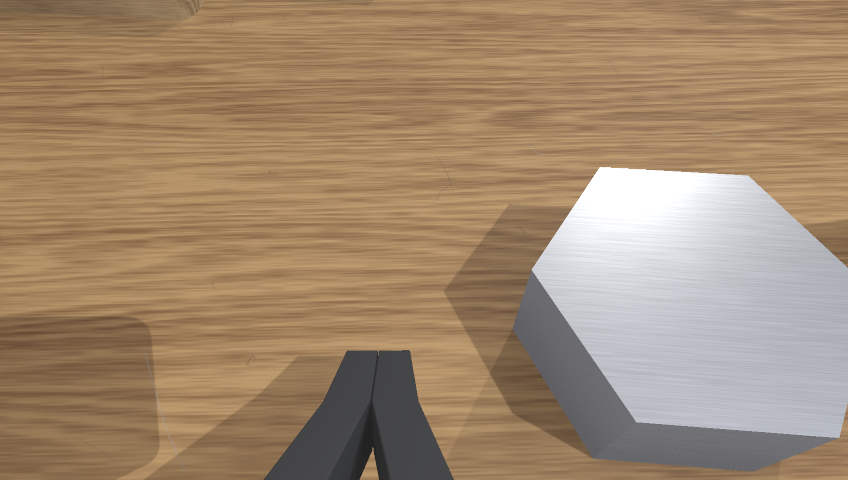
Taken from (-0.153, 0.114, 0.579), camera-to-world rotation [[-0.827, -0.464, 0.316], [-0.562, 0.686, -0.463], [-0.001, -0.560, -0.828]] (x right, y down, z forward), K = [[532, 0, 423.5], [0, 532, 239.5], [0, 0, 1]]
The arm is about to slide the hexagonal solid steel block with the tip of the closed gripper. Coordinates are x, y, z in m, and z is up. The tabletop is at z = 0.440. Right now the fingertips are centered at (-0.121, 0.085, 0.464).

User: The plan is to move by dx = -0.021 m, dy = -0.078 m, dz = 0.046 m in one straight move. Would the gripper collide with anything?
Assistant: No.

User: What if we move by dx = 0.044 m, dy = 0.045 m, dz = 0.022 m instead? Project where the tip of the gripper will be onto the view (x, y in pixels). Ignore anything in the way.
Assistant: (17, 397)

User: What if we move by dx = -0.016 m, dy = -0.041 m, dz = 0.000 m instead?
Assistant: (529, 278)
